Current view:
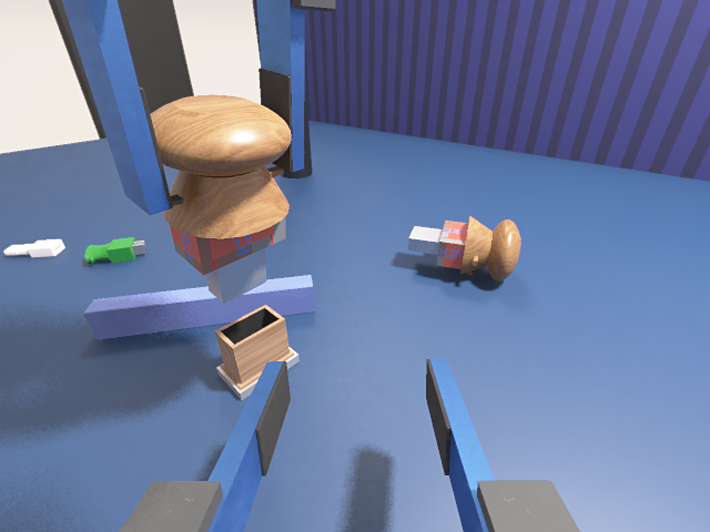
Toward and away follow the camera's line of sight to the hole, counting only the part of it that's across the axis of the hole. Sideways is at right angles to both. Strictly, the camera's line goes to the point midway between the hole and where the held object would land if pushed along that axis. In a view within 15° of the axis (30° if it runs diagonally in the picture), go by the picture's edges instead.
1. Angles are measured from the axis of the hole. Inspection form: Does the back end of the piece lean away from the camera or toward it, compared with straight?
The back end leans 8° toward the camera.

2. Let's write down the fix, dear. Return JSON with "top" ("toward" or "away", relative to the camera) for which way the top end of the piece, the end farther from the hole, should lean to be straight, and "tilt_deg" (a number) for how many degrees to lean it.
{"top": "away", "tilt_deg": 8}

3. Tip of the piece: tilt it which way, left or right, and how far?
4° to the right

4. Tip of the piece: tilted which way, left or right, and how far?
4° to the left

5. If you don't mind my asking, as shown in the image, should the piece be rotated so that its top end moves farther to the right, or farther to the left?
Its top end should move 4° farther to the left.

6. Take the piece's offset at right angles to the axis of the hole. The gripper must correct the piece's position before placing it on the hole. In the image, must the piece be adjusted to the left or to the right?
To the right

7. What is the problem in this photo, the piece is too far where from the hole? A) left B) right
A

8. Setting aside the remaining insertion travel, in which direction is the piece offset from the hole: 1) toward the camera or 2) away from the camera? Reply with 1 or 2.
1
